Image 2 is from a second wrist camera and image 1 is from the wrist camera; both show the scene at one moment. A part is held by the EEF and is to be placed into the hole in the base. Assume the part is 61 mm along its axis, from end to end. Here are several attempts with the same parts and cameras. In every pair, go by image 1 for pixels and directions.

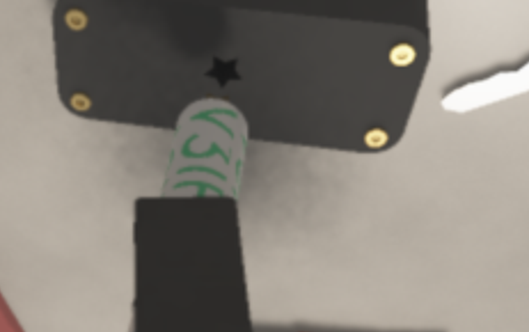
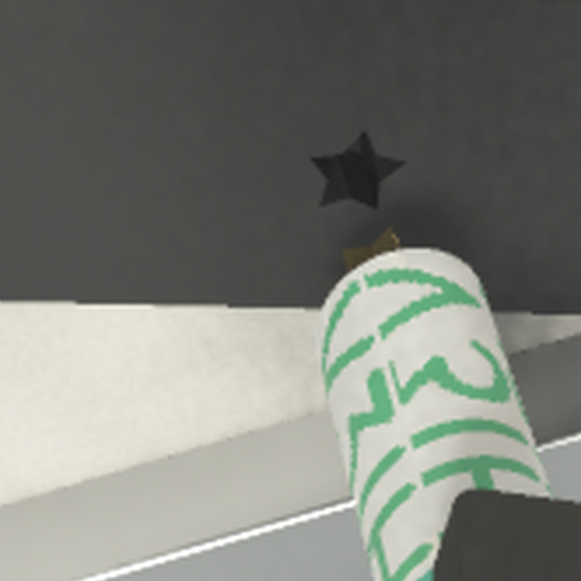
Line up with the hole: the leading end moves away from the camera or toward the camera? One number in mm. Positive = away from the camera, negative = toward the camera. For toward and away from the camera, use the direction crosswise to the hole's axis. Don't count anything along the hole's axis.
0.0
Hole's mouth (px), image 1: (223, 71)

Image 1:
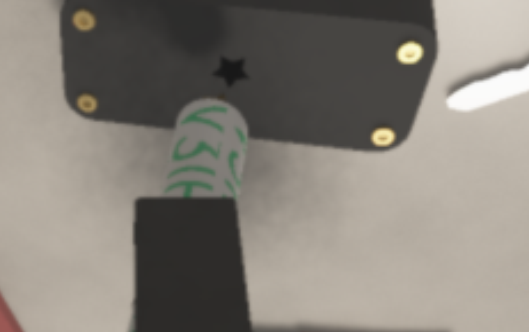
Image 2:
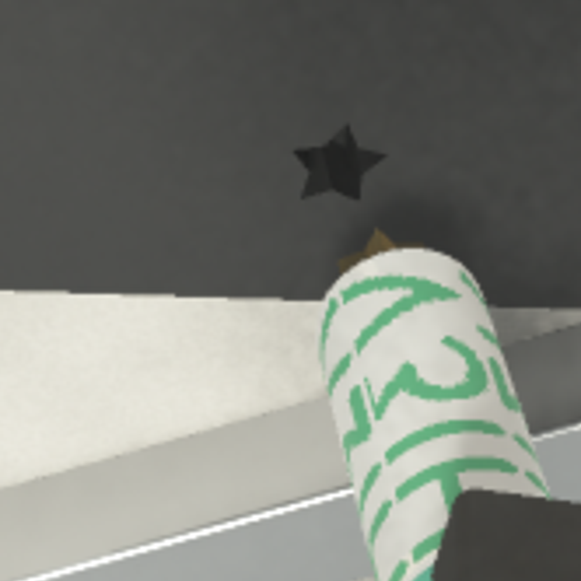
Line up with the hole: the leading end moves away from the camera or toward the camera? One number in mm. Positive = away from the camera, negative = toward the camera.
0.0
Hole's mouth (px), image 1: (231, 71)

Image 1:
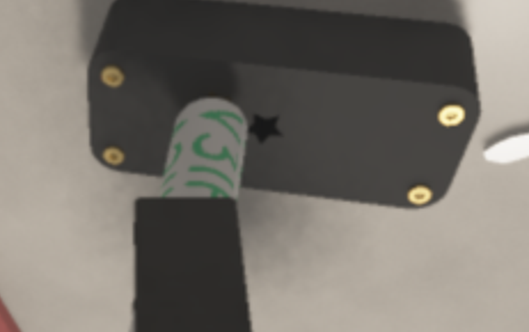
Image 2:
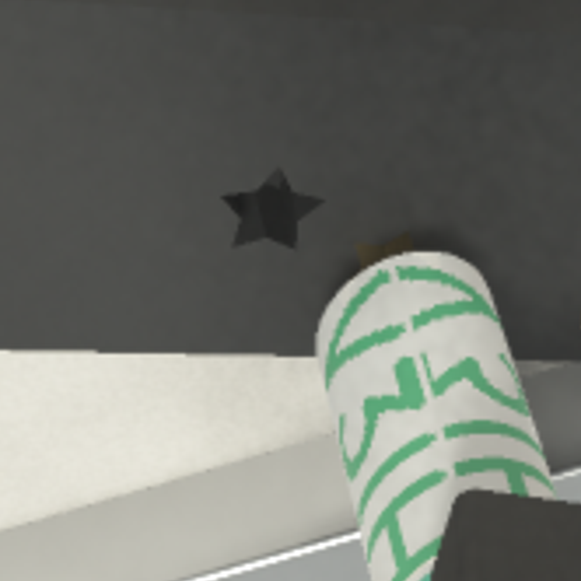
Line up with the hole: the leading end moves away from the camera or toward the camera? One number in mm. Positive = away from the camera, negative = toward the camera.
+4.4
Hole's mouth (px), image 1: (263, 128)

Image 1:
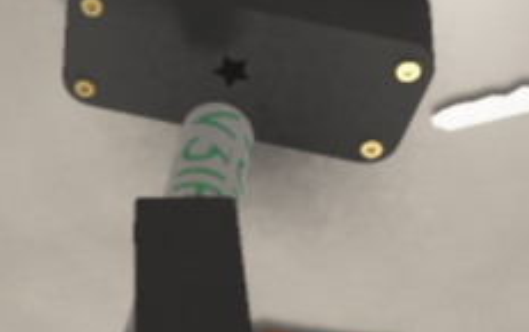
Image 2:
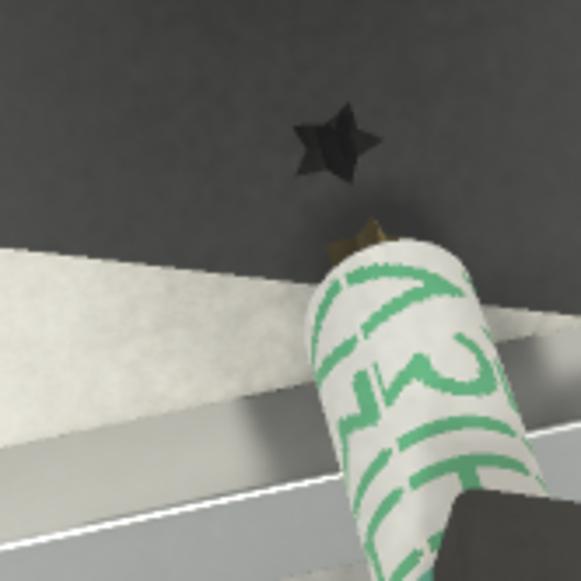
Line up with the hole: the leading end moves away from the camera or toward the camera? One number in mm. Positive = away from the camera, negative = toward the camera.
+0.1
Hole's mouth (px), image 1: (232, 71)

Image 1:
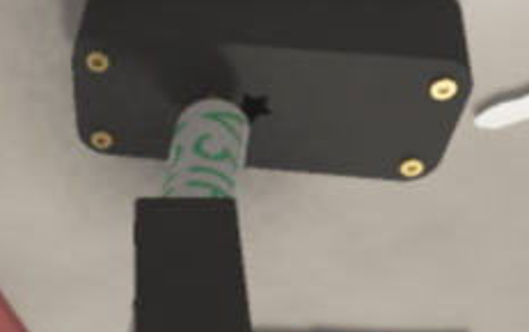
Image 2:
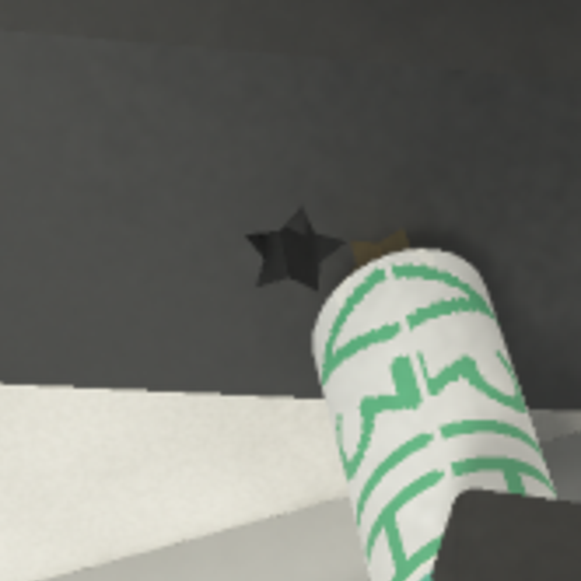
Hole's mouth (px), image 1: (253, 107)
